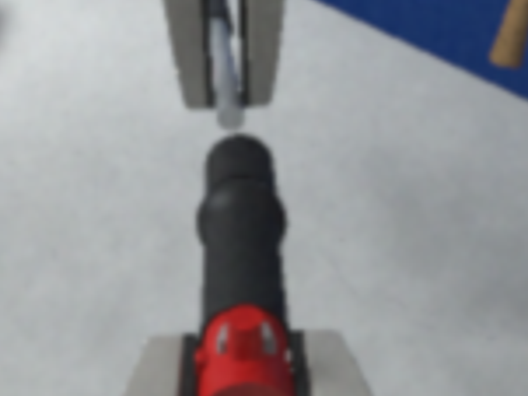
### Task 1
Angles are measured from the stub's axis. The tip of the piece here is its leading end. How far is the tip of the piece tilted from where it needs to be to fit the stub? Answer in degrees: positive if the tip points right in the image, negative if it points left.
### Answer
+3°
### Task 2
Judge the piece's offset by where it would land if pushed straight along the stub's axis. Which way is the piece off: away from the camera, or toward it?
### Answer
toward
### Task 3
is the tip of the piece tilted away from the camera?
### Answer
yes
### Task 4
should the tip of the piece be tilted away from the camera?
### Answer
no
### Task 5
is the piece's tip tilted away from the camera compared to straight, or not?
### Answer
yes
